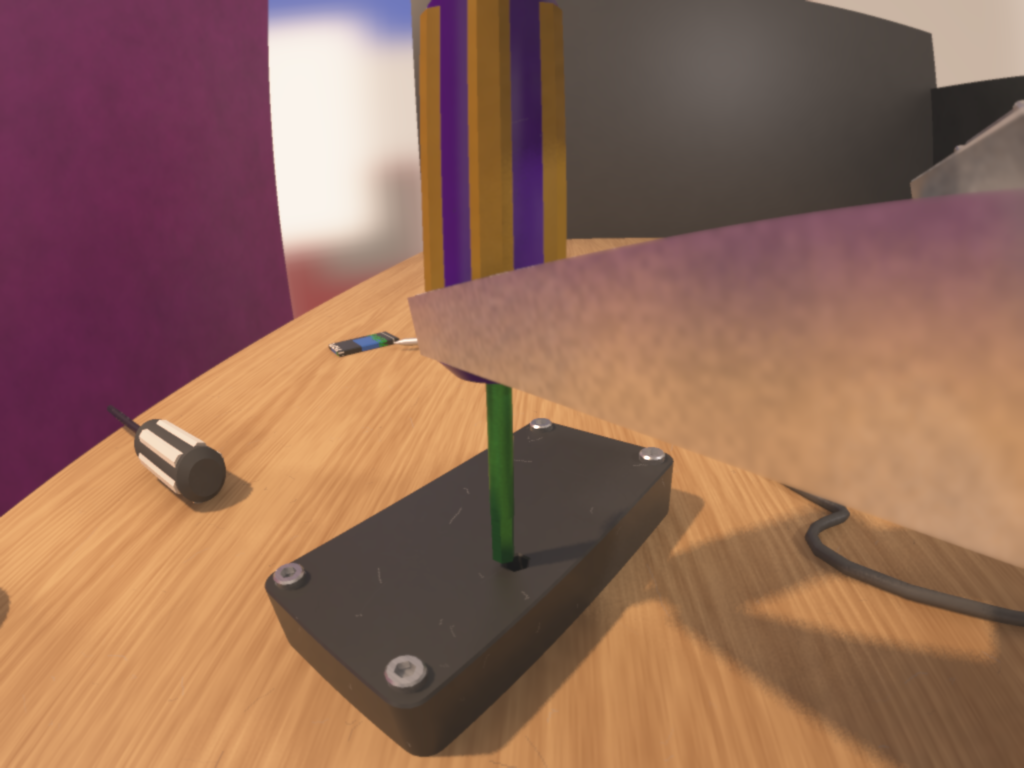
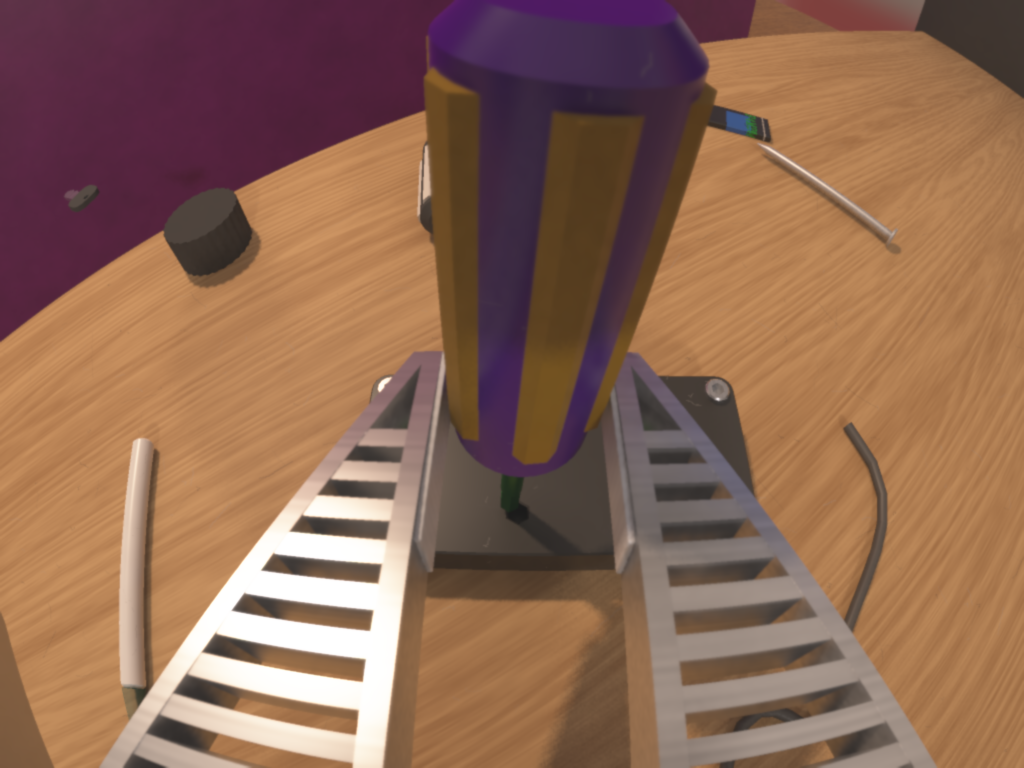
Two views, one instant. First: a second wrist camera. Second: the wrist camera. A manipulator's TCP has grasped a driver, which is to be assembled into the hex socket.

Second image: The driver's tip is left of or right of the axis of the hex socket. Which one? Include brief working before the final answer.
Tip at (509, 503), hex socket at (517, 512)
Gap along the axis ≈ 1.6 mm
Pushed straight in, it lands at (509, 505)
Its miss has a component of 7.9 px left
Scale that way ≈ 4.52 px/mm
Offset = 7.9 / 4.52 = 1.7 mm
Answer: left

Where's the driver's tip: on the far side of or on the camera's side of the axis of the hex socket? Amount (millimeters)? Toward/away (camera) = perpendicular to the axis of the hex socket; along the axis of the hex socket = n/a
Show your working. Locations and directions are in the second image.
The second image: tip at (509, 503), hex socket at (517, 512)
The first image: tip at (503, 558), hex socket at (516, 562)
Let g be the gap along the axis, d the offset away from the second image's camera, and s the offset to the right in the second image
s ≈ -1.7 mm
In the second image it looks 2.0 mm out along the axis: 0.32 g + 0.95 d + 0.02 s = 2.0
In the first image it looks 0.9 mm out along the axis: 0.76 g + 0.39 d + 0.52 s = 0.9
Solving: g = 1.5 mm, d = 1.6 mm
Answer: 1.6 mm to the far side

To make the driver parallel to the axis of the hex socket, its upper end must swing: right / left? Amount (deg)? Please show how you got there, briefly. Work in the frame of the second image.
Tip at (509, 503)
50 mm back along its center line: (526, 377)
If it were straight, that would be at (499, 378)
The difference has a component of 26.4 px right
At about 7.43 px/mm, that's 26.4 / 7.43 = 3.6 mm
Its upper end leans asin(3.6 / 50) = 4° that way, so its tip points left
Answer: 4° left

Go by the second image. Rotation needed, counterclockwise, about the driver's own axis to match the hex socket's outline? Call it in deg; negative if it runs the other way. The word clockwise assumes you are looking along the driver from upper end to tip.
0

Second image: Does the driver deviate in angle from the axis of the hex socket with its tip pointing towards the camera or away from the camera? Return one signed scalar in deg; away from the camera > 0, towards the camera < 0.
0
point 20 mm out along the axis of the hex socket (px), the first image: (510, 474)
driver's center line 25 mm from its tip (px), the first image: (500, 438)
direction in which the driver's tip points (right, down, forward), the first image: [0.02, 0.95, 0.30]
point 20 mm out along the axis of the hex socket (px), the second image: (516, 478)
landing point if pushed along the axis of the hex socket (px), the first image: (504, 564)

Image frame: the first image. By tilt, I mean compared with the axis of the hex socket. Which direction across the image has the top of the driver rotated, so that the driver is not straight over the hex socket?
Right

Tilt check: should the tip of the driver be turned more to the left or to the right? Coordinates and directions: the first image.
right
